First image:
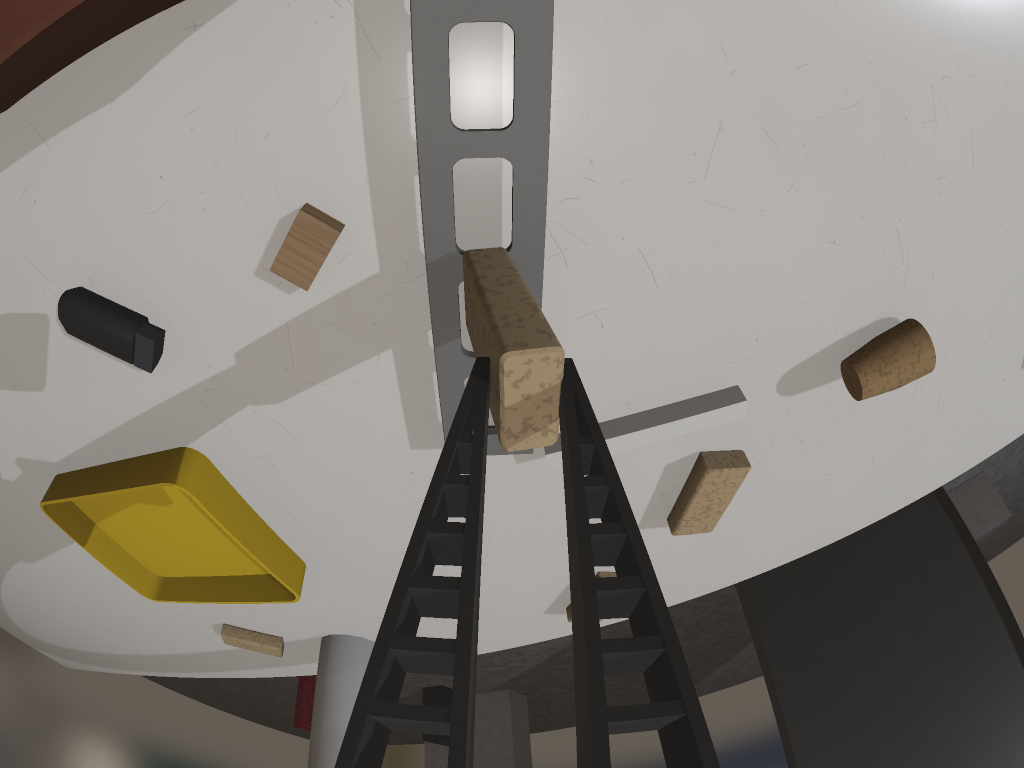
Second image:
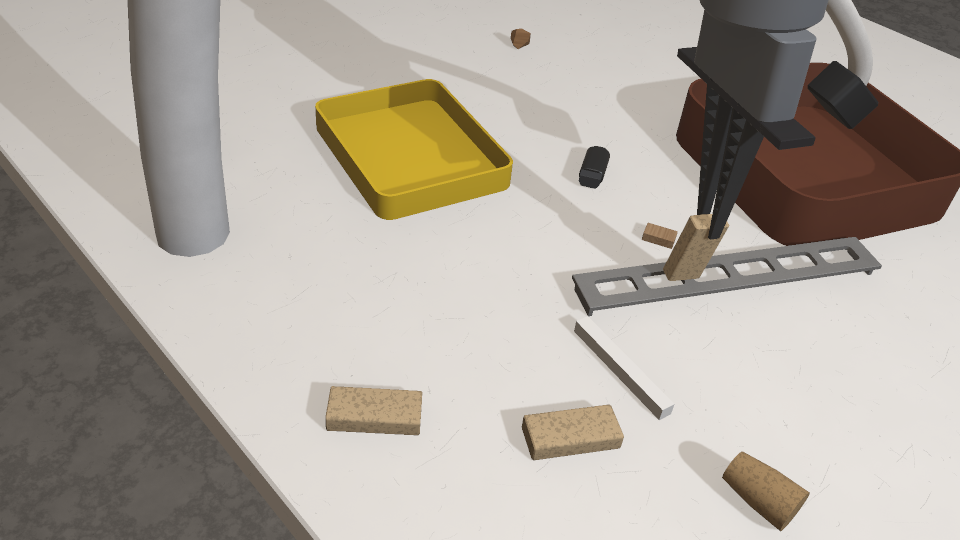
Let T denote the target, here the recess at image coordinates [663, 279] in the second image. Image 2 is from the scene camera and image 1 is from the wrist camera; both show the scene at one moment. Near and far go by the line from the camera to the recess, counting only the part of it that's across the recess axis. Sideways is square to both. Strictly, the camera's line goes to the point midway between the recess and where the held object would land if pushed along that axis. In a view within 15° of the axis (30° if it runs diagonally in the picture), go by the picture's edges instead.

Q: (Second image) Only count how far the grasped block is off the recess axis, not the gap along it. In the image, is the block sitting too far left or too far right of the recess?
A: Right
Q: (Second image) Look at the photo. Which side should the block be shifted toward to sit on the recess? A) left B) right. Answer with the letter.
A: A
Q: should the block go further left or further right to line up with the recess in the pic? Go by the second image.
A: further left
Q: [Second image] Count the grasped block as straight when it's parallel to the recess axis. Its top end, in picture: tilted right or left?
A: right
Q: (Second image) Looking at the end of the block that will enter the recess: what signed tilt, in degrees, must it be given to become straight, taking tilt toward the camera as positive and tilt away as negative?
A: 4.8°
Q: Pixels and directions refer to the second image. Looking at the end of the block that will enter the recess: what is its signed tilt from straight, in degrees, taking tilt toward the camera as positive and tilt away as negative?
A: -4.8°
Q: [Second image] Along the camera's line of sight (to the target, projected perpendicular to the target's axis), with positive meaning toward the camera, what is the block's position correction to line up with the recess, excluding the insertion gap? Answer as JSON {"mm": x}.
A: {"mm": 7}
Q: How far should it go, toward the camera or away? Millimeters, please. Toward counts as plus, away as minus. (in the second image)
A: +7 mm
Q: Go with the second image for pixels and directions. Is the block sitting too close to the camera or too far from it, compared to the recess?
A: Too far
